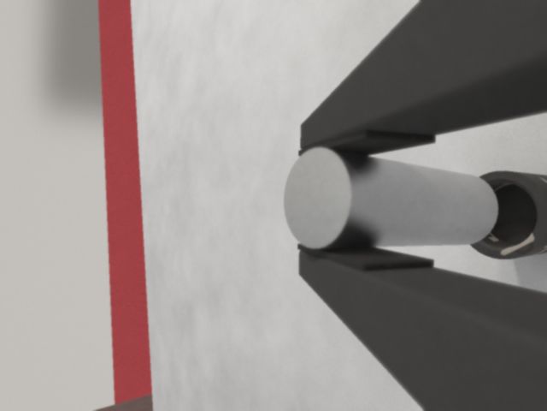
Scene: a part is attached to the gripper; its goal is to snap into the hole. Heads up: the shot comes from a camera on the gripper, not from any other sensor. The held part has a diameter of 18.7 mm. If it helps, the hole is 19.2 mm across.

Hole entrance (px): (499, 215)
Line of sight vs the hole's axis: 24.8°
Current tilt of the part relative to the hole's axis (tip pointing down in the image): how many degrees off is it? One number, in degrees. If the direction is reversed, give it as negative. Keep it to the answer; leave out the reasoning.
2.7
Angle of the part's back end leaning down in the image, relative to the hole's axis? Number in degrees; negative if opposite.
-2.7
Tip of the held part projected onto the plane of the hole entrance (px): (497, 208)
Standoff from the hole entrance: 0.020 m
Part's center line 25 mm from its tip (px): (402, 204)
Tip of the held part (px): (461, 209)
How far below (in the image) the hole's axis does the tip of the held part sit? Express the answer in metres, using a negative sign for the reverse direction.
-0.002
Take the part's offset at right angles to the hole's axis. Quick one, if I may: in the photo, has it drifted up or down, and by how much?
Up, 2 mm
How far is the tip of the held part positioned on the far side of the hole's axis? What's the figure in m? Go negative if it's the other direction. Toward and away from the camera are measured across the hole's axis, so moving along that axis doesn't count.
0.000
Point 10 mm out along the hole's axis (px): (481, 215)
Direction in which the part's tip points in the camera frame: [0.80, 0.05, 0.59]
